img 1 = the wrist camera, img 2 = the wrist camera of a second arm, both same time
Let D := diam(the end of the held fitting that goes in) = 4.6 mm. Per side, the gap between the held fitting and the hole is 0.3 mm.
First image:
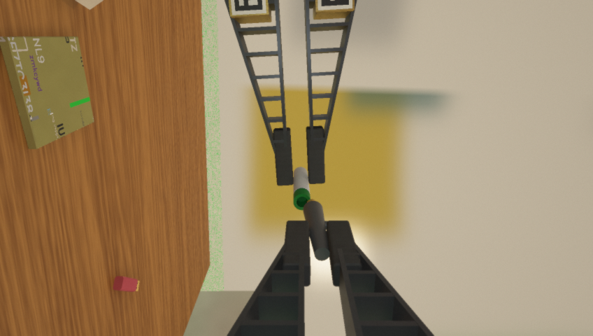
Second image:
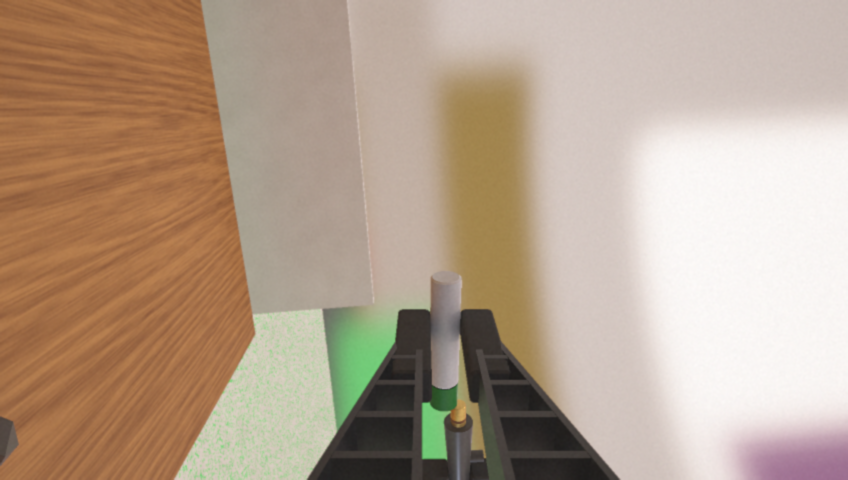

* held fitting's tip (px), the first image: (311, 203)
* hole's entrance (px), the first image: (302, 202)
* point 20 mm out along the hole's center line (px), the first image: (303, 222)
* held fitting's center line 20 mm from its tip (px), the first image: (316, 225)
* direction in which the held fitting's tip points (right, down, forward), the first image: [-0.05, -0.33, 0.94]
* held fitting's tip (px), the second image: (458, 404)
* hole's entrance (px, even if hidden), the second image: (443, 402)
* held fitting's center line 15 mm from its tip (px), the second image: (458, 443)
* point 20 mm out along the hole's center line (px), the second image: (442, 455)
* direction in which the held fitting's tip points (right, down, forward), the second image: [-0.04, -0.93, -0.37]
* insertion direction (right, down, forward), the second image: [0.00, -0.94, -0.35]
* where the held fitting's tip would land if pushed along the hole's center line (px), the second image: (458, 401)
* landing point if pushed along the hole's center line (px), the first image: (311, 202)
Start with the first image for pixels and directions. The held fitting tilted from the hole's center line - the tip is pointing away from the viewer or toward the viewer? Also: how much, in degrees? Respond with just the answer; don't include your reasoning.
1.2 degrees toward
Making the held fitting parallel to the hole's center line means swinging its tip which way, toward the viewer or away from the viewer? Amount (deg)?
1.2 degrees away
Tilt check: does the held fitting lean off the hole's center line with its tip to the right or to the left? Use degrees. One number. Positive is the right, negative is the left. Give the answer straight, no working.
-2.1
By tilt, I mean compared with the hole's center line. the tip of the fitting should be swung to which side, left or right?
right
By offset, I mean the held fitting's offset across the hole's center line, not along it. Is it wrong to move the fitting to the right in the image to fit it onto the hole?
Yes
